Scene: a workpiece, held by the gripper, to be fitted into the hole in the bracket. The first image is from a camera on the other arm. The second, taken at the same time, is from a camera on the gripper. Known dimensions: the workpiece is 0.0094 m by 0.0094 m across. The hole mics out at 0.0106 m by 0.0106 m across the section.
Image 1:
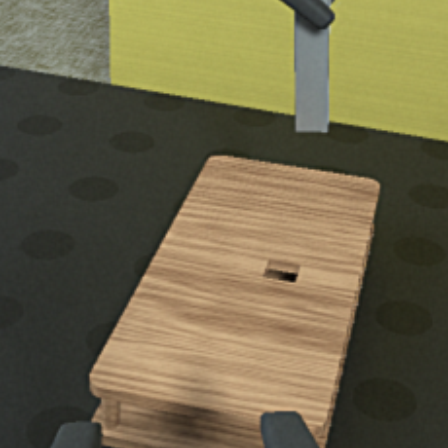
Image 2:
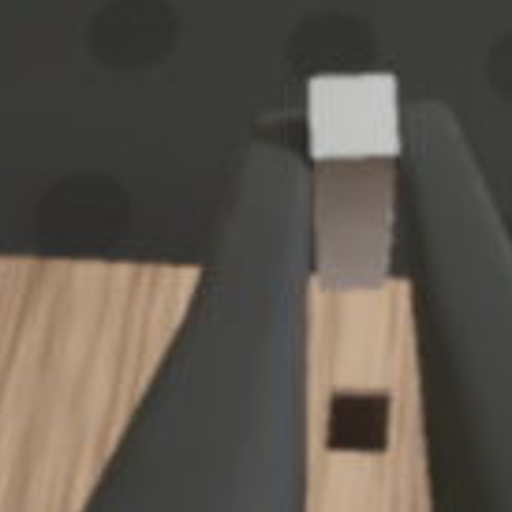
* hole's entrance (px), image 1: x=282, y=270
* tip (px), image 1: x=312, y=124
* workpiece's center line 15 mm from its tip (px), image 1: x=312, y=76
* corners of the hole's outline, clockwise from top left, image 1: x=269, y=259, x=301, y=264, x=295, y=283, x=262, y=277
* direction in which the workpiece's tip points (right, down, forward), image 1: [0.04, 0.82, 0.57]
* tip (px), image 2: x=350, y=256
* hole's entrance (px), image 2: x=358, y=419
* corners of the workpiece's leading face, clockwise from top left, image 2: x=315, y=225, x=382, y=222, x=386, y=288, x=317, y=292
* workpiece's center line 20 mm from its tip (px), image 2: x=351, y=204
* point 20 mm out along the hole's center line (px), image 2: x=354, y=376
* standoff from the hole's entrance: 52.7 mm
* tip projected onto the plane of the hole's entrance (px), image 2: x=361, y=390
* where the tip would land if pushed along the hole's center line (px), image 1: x=296, y=273
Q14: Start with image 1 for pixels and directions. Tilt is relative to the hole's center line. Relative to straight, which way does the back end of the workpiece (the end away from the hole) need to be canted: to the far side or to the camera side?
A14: Far side
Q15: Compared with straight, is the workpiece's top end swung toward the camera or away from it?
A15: The top end is swung toward the camera.
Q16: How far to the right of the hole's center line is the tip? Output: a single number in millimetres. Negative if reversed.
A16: 4.7
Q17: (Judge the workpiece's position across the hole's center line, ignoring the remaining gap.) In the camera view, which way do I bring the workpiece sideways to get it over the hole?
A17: To the left
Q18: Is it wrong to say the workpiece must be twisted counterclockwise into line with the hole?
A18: Yes
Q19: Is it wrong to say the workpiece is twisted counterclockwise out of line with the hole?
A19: No
